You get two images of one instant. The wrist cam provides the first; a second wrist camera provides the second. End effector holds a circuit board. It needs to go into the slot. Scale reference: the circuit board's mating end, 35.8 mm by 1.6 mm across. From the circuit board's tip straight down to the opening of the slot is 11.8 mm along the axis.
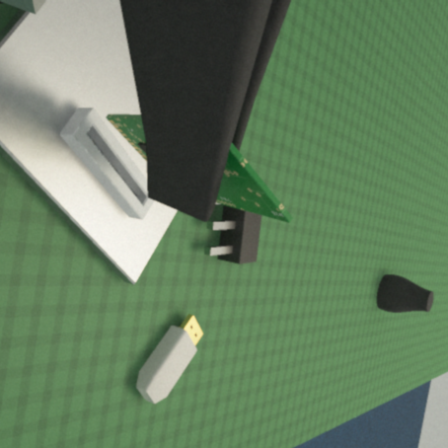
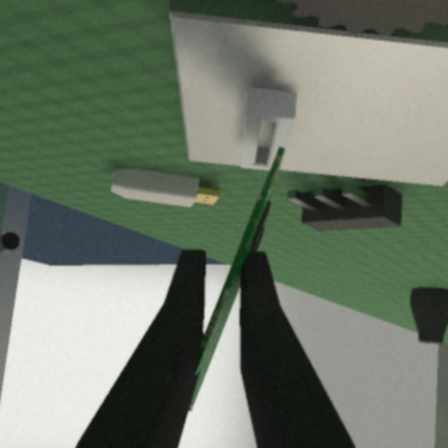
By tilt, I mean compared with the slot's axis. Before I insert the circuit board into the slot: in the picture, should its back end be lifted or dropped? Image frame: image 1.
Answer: Lifted

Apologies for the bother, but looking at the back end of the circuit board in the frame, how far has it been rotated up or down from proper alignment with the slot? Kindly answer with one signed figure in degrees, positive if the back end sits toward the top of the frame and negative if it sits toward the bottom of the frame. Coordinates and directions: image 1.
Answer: -3°

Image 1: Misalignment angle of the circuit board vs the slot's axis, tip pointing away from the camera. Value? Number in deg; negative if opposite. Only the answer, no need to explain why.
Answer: 22

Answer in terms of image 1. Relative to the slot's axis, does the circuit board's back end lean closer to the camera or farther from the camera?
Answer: Closer

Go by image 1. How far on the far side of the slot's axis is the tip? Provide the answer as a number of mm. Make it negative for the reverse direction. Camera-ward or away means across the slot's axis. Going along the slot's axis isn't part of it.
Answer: -1.7

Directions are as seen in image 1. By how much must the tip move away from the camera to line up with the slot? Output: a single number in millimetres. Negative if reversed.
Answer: 1.7

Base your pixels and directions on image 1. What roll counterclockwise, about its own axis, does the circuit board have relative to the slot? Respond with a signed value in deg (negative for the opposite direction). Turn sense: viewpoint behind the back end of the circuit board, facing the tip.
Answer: 0

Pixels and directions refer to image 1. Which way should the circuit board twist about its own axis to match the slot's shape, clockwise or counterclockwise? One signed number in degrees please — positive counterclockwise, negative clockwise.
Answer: 0

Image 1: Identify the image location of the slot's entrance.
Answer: (120, 167)

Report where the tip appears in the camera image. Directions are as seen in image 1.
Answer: (142, 154)

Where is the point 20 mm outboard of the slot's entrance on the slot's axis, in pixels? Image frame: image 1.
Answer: (162, 172)

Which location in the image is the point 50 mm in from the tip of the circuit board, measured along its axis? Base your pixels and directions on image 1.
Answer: (225, 168)

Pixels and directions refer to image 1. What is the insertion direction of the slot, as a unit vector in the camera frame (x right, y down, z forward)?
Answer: [-0.74, -0.16, 0.66]

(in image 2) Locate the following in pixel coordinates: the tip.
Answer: (273, 183)

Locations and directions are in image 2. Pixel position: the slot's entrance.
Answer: (264, 145)

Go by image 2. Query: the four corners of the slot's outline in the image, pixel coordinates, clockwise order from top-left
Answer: (261, 121), (276, 123), (267, 166), (254, 165)

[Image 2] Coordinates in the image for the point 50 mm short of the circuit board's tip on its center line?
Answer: (207, 349)

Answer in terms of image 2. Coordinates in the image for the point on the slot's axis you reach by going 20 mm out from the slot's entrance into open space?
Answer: (258, 215)

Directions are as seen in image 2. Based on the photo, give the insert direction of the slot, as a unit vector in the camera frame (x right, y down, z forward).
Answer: [0.08, -0.98, 0.20]

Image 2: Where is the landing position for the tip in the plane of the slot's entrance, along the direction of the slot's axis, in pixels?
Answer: (276, 141)

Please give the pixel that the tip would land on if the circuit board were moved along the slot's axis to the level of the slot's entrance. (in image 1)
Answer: (117, 152)
